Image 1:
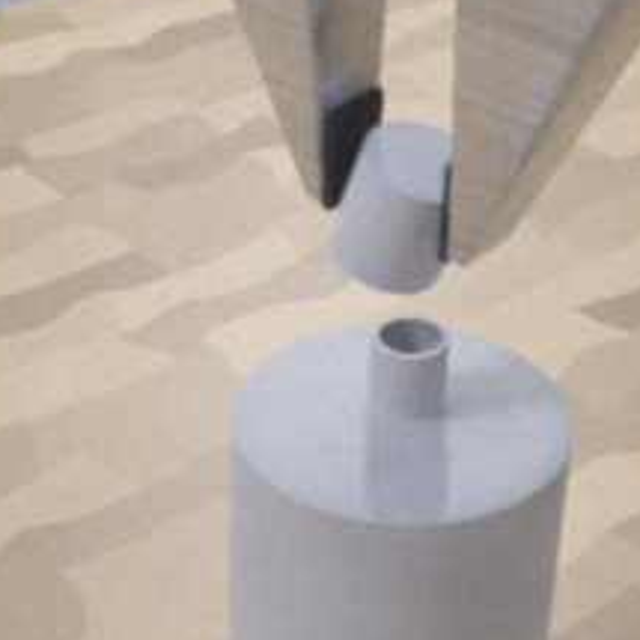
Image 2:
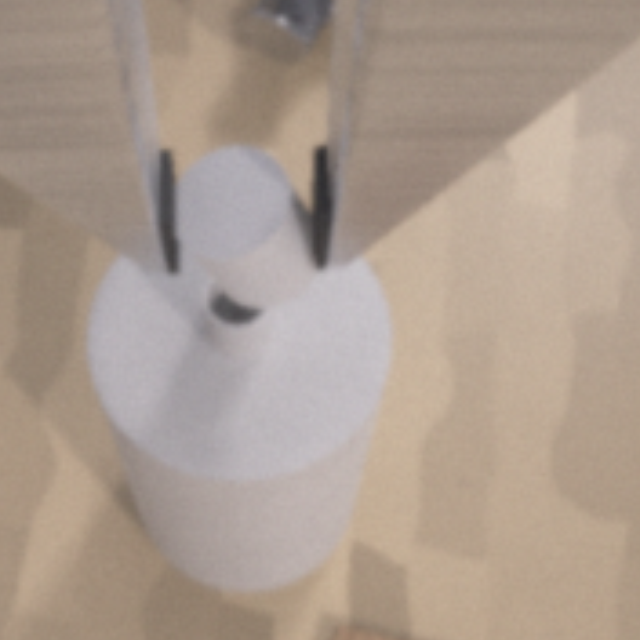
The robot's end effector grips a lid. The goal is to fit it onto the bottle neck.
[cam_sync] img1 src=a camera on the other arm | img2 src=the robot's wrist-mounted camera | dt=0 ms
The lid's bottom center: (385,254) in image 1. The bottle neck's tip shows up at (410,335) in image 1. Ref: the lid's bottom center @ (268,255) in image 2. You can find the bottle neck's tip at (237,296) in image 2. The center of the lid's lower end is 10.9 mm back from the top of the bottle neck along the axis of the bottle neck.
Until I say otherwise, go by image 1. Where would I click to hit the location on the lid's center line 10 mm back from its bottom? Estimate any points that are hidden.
(409,197)
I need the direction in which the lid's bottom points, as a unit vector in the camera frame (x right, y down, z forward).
[-0.37, 0.72, 0.59]
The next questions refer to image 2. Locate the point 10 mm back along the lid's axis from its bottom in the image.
(245,223)
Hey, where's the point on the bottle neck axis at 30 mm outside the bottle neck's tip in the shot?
(232,188)
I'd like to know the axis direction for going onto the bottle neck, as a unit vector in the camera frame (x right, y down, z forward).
[0.02, 0.40, 0.92]
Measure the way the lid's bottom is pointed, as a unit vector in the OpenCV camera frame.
[0.32, 0.35, 0.88]
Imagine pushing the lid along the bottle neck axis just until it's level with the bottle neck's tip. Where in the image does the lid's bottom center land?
(268,291)
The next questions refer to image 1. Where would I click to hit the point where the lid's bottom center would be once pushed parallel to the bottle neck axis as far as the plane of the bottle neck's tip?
(380,325)
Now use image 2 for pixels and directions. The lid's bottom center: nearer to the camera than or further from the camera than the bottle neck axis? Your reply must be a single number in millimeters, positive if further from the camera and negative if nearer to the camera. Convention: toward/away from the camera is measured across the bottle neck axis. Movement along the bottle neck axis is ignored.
+1
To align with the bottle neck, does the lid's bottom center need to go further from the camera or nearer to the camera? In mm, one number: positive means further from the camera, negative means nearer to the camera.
-1
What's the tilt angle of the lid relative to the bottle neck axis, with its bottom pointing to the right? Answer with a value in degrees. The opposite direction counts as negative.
+17
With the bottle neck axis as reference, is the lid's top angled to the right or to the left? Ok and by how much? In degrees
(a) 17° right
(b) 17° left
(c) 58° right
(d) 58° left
b
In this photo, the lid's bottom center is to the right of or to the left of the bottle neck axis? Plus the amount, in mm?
4 mm right
